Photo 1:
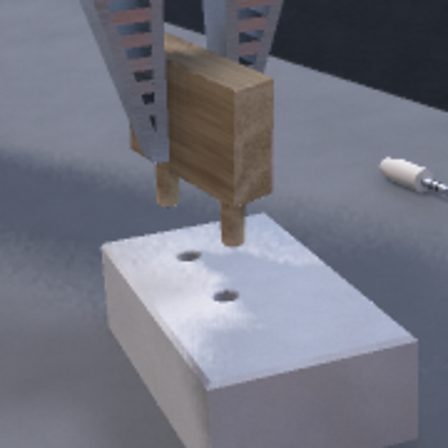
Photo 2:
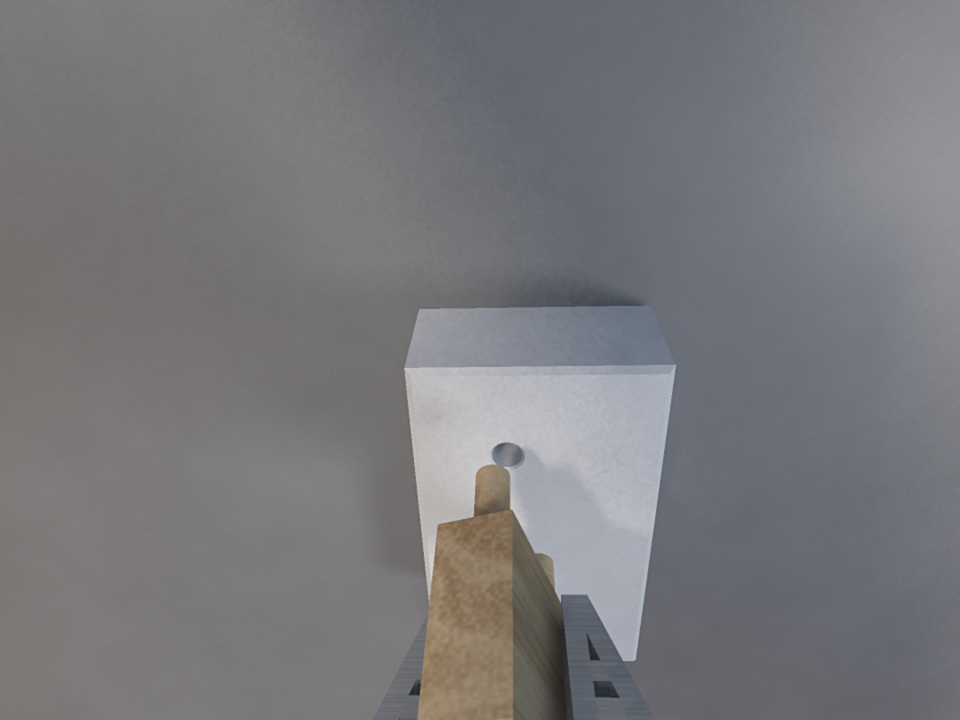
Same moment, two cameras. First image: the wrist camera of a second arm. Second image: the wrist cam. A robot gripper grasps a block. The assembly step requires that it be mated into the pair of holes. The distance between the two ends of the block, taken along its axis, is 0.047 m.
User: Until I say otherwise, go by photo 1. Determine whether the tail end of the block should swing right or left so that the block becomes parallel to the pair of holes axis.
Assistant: left

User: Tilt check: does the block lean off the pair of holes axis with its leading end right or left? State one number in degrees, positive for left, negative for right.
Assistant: 2

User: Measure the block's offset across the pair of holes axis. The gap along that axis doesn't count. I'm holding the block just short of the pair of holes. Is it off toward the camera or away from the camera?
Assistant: It's off away from the camera.

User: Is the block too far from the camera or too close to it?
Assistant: Too far from the camera, by 8 mm.

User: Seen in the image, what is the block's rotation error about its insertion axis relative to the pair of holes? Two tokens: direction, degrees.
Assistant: anticlockwise 18

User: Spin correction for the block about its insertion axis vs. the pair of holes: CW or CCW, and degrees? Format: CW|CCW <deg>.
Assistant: CW 18

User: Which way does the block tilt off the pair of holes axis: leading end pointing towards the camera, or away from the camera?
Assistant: away

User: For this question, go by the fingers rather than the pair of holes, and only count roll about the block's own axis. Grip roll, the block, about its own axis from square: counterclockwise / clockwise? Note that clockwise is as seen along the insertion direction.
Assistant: counterclockwise

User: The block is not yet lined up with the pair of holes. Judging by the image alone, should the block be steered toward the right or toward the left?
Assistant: Toward the right

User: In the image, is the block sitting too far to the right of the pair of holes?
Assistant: No

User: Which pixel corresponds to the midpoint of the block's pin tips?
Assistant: [199, 222]

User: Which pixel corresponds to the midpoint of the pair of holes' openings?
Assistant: [205, 274]

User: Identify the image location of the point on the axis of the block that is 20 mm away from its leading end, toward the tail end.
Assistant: [198, 155]

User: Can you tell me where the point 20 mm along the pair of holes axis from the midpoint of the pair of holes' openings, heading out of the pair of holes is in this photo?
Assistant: [201, 204]

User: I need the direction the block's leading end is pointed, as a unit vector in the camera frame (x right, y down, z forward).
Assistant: [0.03, 0.90, 0.44]

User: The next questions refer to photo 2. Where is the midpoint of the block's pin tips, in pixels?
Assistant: [517, 519]

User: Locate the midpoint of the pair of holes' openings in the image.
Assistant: [507, 507]

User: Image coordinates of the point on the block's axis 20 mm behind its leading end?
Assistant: [518, 613]

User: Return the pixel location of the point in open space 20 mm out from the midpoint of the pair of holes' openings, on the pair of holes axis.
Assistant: [508, 579]

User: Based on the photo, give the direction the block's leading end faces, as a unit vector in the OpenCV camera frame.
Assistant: [0.03, -0.62, 0.78]

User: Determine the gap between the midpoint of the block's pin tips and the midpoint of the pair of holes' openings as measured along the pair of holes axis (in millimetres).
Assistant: 12

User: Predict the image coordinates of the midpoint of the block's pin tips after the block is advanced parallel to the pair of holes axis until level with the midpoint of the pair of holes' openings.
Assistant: [516, 479]

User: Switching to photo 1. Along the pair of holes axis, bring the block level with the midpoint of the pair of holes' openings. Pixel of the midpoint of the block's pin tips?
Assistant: [202, 262]

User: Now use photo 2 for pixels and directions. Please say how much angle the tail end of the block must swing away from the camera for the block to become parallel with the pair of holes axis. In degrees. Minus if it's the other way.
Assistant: -8

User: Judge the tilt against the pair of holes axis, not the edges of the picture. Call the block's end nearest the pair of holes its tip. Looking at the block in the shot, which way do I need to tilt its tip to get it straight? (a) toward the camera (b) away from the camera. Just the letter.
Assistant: b
